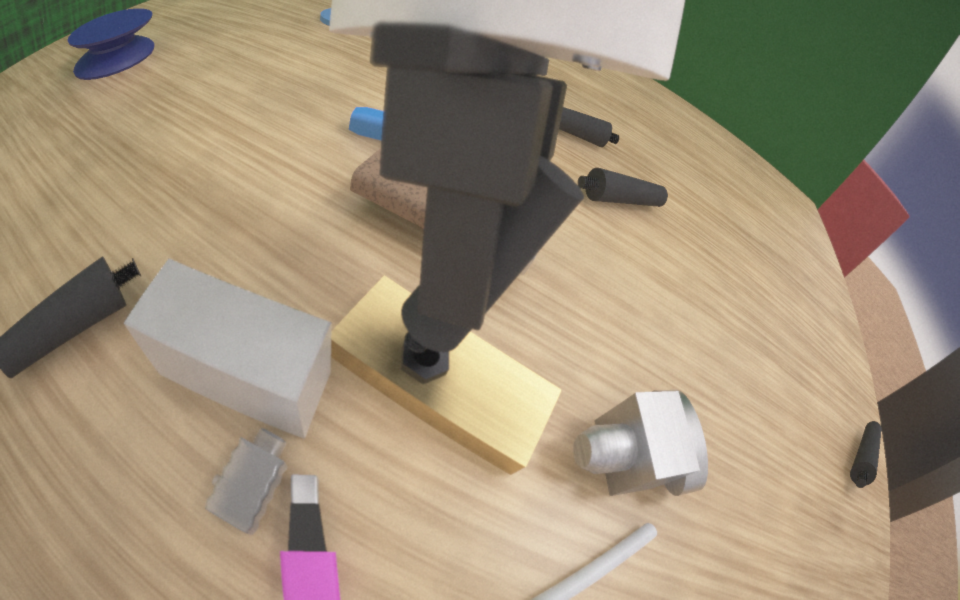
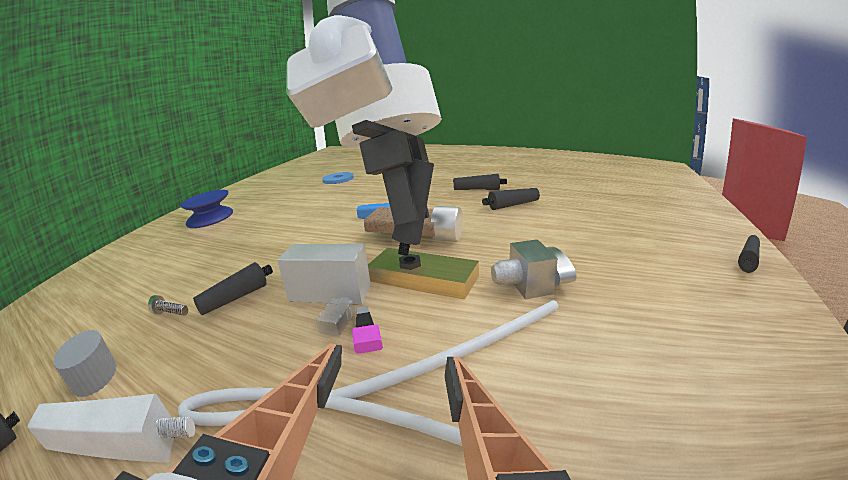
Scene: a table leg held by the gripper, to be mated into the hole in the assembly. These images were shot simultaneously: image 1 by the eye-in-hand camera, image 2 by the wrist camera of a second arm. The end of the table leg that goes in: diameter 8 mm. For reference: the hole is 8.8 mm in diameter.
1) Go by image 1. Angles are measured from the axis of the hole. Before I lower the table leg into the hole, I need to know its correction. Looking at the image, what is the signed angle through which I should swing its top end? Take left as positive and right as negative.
14°
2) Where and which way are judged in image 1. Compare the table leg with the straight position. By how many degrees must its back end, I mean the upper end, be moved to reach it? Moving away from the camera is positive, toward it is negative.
-14°
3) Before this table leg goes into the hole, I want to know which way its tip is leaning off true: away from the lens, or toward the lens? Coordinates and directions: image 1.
Toward the lens
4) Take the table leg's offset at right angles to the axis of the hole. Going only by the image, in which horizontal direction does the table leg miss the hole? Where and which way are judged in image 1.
Leftward
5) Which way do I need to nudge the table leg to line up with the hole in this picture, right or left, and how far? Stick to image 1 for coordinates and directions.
Right, 5 mm
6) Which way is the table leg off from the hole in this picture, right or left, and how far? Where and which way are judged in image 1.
Left, 5 mm
